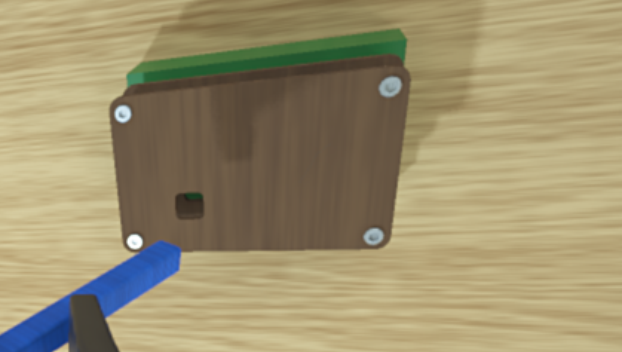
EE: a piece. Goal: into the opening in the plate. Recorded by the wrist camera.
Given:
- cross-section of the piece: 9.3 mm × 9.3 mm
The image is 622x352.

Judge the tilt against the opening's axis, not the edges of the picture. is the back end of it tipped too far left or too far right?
left

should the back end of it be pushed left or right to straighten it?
right

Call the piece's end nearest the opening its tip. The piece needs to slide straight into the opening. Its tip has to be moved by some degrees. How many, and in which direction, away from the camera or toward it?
11 degrees, away from the camera.

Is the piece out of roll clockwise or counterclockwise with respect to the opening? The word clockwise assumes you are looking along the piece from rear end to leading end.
Clockwise

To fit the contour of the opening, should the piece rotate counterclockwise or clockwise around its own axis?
Counterclockwise

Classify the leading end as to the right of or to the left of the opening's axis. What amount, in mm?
0 mm

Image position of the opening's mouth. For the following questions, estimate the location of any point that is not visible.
(189, 206)

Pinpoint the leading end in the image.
(168, 256)

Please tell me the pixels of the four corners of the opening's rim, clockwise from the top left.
(174, 193), (203, 191), (204, 219), (176, 220)

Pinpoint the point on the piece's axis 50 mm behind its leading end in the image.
(61, 322)

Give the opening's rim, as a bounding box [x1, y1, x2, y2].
[174, 191, 204, 220]

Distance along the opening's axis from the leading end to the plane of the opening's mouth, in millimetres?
43 mm

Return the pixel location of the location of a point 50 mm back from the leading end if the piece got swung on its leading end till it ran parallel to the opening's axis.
(133, 335)

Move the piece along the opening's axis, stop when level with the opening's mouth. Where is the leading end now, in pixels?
(189, 208)
